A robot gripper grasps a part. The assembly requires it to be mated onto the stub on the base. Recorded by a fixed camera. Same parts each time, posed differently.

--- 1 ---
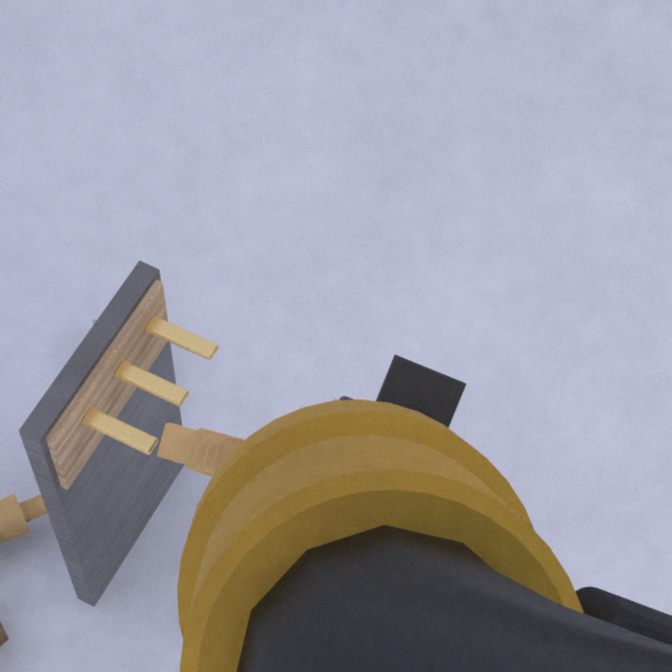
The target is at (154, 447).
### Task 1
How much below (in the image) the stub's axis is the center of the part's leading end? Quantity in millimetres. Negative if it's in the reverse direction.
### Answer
-3.6
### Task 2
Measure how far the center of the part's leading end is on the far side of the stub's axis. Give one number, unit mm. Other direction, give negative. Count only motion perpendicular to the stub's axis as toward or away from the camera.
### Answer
-3.6
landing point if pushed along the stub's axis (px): (156, 435)
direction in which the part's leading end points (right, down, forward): [-0.95, -0.27, 0.14]
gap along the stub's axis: 2.9 mm

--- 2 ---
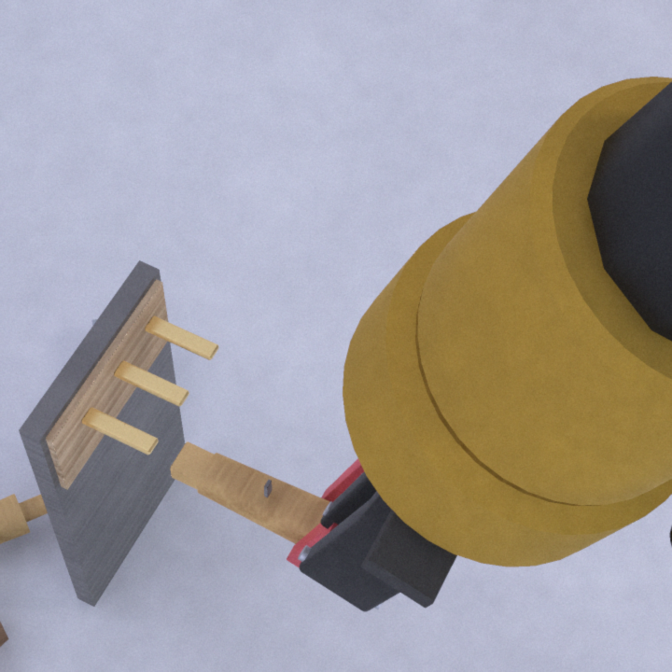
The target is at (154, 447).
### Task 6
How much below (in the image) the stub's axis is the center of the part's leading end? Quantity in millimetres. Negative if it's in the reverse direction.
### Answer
0.0
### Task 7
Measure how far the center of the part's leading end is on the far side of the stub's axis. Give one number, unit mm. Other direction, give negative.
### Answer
0.0
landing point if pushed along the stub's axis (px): (154, 447)
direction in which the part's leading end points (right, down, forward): [-0.89, -0.40, 0.22]
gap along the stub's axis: 9.3 mm

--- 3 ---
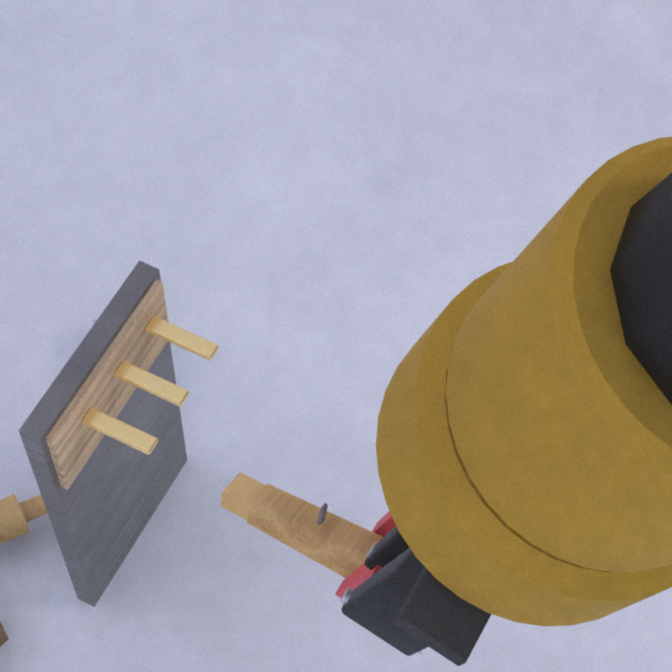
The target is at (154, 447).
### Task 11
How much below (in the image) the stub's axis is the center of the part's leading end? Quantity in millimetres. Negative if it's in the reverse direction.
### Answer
1.6
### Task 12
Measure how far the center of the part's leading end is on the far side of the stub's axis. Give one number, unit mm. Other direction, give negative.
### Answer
1.2
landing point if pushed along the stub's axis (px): (152, 452)
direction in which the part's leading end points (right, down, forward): [-0.87, -0.41, 0.28]
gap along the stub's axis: 28.6 mm

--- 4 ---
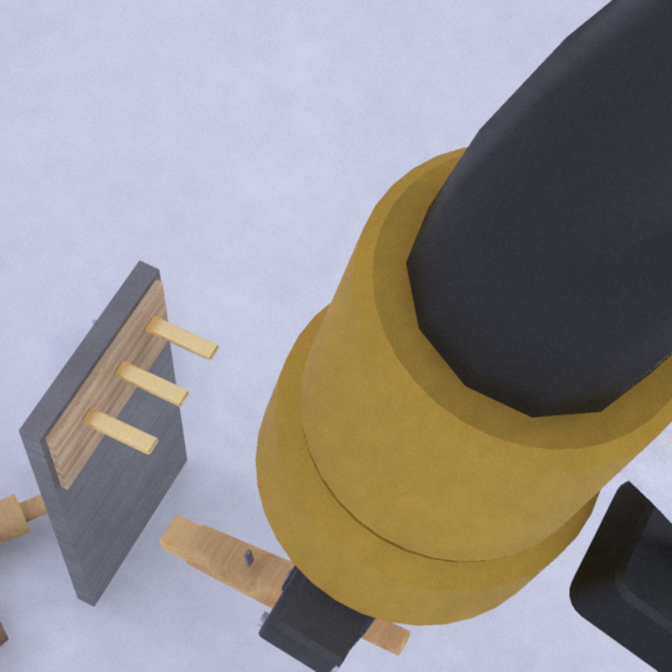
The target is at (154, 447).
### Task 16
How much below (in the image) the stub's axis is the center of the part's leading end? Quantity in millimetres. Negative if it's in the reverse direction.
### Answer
22.6
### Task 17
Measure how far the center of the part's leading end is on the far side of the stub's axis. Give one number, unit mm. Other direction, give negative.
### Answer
21.7
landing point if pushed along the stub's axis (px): (140, 517)
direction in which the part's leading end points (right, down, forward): [-0.87, -0.35, 0.34]
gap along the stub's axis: 11.1 mm

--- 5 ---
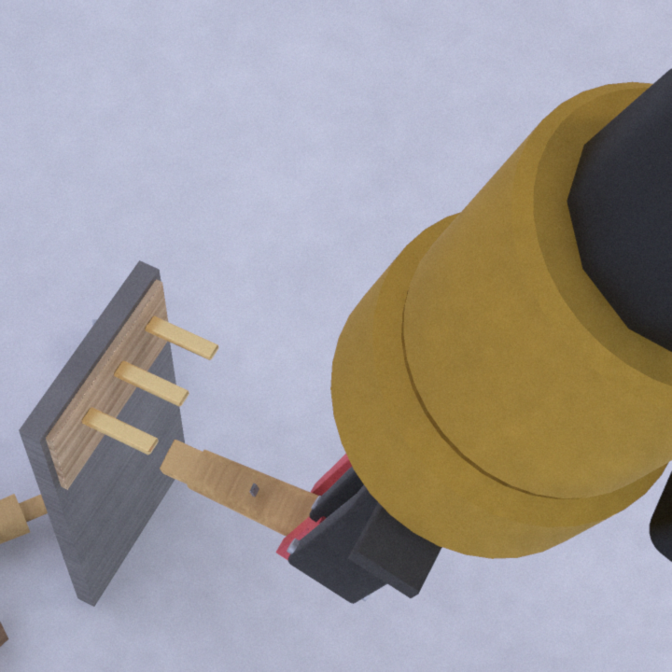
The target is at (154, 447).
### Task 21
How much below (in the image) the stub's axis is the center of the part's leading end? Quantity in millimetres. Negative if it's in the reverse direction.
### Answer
0.6
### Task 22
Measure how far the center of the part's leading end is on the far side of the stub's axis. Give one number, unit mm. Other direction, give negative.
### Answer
5.9
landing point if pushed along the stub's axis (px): (158, 451)
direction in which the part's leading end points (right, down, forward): [-0.90, -0.38, 0.20]
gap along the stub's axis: 4.0 mm

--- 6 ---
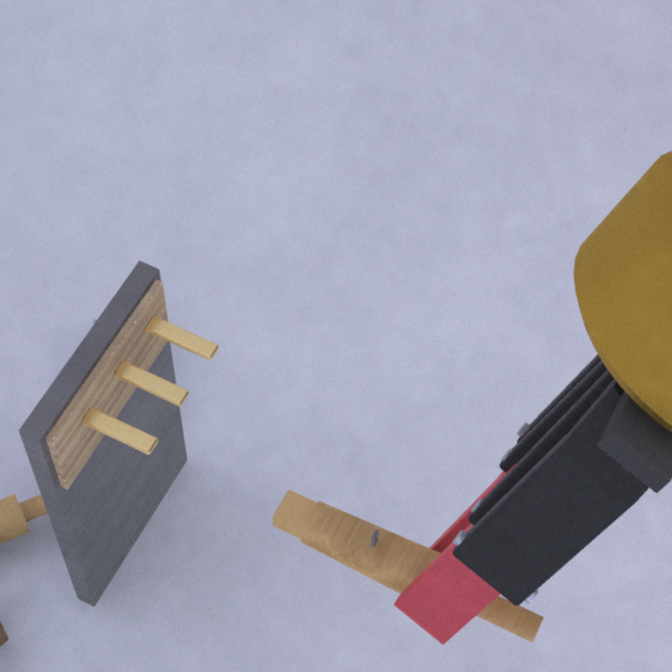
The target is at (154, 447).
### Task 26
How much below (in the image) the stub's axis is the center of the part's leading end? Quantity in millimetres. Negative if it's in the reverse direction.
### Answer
-0.1
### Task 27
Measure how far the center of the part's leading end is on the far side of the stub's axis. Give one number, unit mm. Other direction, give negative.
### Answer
-0.1
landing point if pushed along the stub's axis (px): (154, 447)
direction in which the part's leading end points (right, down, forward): [-0.89, -0.39, 0.22]
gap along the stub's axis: 46.5 mm
